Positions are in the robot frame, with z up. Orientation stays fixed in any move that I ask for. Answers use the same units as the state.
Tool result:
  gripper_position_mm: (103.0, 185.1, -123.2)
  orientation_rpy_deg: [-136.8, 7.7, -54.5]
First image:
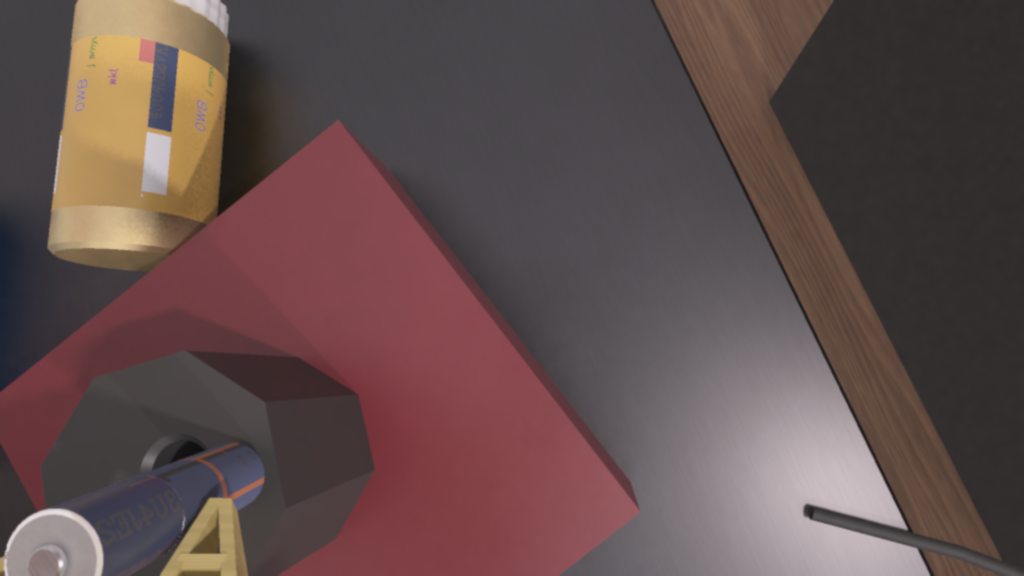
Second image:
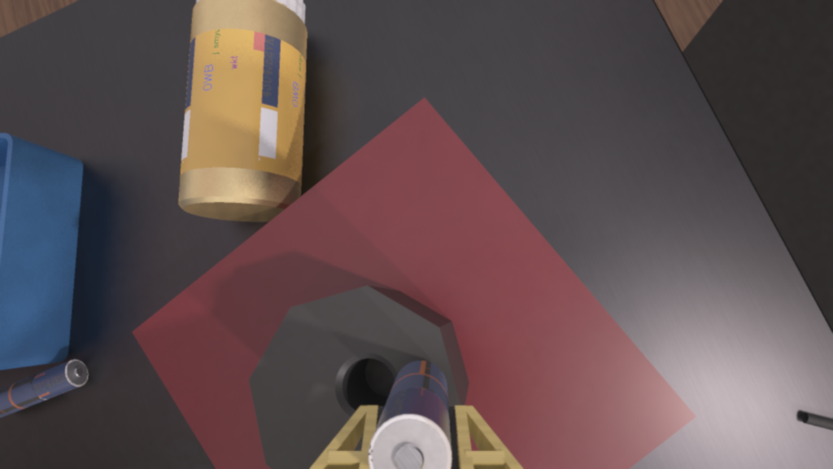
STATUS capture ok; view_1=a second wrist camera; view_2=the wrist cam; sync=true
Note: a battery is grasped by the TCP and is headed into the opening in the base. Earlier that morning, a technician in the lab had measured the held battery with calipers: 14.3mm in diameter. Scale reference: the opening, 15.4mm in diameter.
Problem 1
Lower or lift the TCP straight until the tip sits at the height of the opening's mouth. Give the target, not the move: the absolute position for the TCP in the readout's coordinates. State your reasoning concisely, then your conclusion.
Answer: Now at (103.0, 185.1, -123.2)
Move by (0.0, 0.0, -2.6)
x: 103.0 + 0.0 = 103.0
y: 185.1 + 0.0 = 185.1
z: -123.2 - 2.6 = -125.8
Answer: (103.0, 185.1, -125.8)
